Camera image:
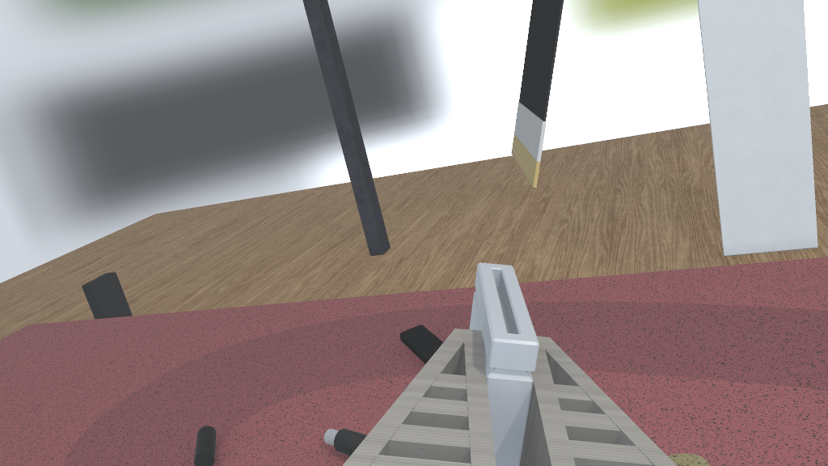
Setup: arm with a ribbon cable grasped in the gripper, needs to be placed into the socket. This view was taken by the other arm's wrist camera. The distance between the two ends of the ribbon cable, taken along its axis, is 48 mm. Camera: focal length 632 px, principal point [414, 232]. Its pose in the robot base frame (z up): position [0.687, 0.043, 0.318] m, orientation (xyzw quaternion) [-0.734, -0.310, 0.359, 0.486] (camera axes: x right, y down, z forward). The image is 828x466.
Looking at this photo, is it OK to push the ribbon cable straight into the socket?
Yes. It's lined up and straight, so guide it straight in.

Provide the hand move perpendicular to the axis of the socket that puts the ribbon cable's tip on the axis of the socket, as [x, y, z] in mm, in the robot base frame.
[0.0, 0.0, 0.0]

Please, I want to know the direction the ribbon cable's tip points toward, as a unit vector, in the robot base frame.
[-0.20, -0.24, -0.95]

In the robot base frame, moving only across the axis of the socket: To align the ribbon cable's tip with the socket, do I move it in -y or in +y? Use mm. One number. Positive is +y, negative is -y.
0.0
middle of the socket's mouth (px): [504, 296]
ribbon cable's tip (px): [522, 168]
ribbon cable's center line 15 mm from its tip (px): [534, 79]
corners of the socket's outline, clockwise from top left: [492, 267], [501, 268], [519, 333], [508, 332]
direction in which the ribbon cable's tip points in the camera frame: [-0.09, 0.95, 0.30]
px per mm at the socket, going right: 5.5
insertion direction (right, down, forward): [-0.09, 0.95, 0.30]
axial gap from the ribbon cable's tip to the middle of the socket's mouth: 24.1 mm
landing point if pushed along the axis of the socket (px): [504, 296]
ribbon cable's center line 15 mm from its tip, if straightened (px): [534, 79]
